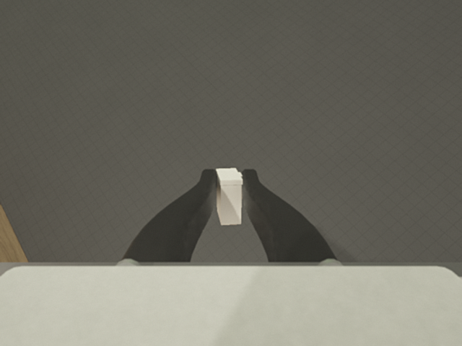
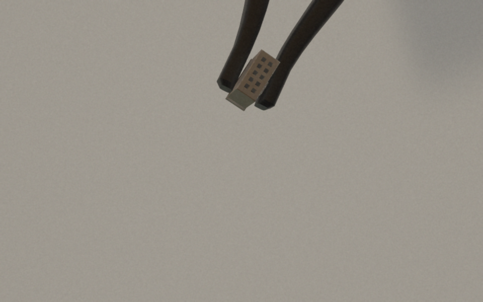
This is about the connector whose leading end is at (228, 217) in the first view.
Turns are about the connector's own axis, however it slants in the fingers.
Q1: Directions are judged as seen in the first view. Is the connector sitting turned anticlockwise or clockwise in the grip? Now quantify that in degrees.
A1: anticlockwise, 7°
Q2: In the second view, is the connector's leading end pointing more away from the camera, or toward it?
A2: toward
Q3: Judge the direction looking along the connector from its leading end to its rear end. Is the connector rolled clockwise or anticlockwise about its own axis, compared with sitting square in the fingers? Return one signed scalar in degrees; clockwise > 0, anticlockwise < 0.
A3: 7
